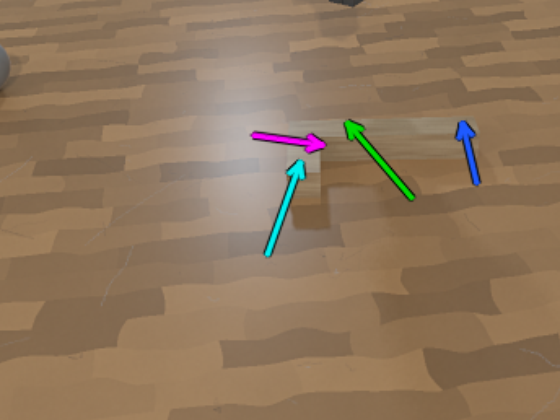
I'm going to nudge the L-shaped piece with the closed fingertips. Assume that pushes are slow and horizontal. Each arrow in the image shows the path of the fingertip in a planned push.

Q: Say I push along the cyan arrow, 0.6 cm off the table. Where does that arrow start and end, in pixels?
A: From (267, 254) to (300, 162)

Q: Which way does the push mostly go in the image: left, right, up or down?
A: up

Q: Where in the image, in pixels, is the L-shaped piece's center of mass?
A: (363, 145)

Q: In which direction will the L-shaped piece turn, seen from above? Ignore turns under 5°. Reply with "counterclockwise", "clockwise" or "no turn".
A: clockwise
